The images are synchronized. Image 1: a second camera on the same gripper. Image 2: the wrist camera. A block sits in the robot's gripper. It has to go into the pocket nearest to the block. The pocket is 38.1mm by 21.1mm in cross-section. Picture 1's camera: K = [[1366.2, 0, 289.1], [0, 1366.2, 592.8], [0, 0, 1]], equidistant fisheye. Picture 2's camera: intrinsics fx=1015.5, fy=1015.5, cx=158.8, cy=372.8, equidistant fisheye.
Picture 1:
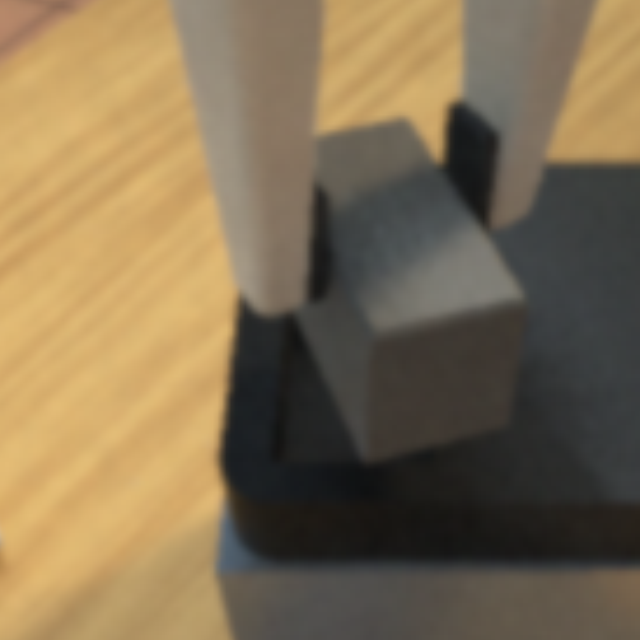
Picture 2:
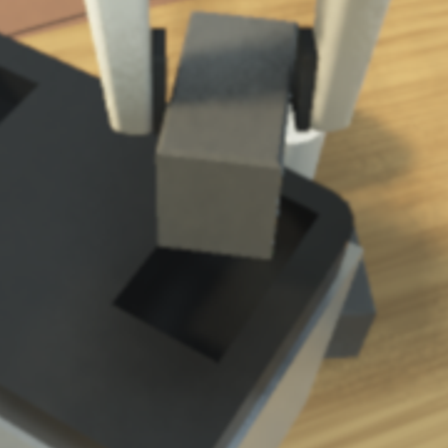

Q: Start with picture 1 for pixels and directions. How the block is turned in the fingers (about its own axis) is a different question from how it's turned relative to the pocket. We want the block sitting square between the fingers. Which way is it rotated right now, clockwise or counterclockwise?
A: Right now it's rotated clockwise, by 10.8°.
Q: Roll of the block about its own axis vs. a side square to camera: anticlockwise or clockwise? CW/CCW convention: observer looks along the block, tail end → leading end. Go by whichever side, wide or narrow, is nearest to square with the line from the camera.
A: Anticlockwise
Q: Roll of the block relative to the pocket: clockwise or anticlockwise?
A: Anticlockwise
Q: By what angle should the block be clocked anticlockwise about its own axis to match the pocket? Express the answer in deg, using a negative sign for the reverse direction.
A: -22.0
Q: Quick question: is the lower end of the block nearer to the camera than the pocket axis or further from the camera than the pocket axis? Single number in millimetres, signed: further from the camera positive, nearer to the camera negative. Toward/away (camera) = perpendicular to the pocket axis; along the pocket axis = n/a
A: -8.8
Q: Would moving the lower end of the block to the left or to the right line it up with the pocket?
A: Left
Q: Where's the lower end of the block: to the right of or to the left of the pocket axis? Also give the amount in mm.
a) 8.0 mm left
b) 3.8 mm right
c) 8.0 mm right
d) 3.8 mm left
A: b
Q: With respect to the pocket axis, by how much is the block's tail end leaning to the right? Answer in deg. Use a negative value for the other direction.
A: 5.0
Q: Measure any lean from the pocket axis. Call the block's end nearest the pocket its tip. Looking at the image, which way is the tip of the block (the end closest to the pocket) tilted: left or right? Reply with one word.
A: left
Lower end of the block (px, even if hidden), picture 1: (384, 346)
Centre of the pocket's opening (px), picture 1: (356, 354)
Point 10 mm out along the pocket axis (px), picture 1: (351, 302)
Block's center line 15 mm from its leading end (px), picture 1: (389, 261)
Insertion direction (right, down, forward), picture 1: [0.10, 0.55, 0.83]
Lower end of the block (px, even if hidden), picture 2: (227, 177)
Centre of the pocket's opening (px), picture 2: (220, 256)
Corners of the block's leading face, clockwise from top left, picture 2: (193, 107), (284, 117), (266, 258), (163, 245)
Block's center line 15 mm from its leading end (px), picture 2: (231, 114)
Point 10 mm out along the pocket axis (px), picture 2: (226, 221)
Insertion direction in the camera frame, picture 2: [-0.05, 0.49, 0.87]
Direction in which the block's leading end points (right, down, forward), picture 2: [0.01, 0.54, 0.84]
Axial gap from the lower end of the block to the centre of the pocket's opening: 10.4 mm
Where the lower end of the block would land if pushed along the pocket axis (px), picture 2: (221, 214)
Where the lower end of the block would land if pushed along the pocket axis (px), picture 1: (388, 399)
